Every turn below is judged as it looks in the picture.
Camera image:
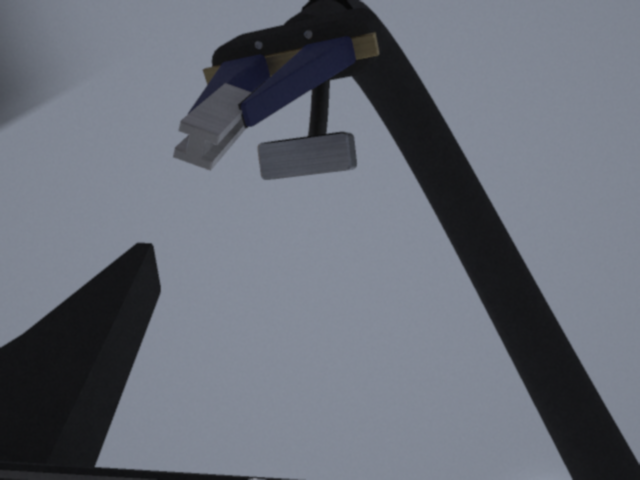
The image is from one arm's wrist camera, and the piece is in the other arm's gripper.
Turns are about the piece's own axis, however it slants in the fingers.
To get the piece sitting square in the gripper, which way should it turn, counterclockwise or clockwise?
counterclockwise

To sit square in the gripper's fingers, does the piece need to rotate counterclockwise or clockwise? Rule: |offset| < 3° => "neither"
counterclockwise
